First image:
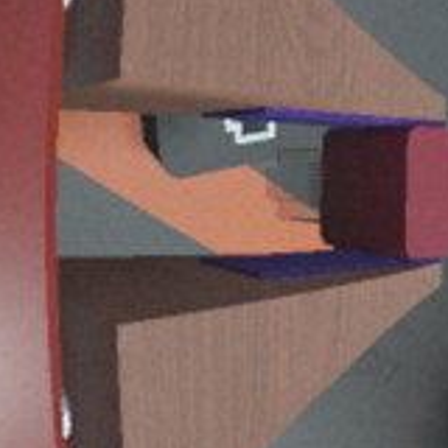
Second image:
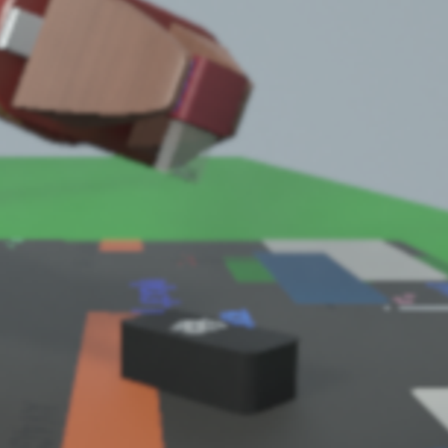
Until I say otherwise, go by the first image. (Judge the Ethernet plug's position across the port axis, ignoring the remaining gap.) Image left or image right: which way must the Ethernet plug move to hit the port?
Image right
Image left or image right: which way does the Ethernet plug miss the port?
Image left
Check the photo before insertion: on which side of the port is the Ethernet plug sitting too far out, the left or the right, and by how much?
The left, 9.9 mm
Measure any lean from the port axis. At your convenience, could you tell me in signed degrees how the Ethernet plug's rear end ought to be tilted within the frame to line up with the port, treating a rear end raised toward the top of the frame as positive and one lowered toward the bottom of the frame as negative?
-15.4°
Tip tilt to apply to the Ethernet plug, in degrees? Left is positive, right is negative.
-12.6°
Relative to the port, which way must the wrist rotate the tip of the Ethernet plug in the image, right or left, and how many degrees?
Right, 12.6 degrees
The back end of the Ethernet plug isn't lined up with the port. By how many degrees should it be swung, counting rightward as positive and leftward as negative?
-12.6°
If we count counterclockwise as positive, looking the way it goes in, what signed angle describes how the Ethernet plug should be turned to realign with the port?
14.5°
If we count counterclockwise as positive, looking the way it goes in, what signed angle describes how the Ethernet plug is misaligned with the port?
-14.5°
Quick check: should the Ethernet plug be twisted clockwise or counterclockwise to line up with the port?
counterclockwise
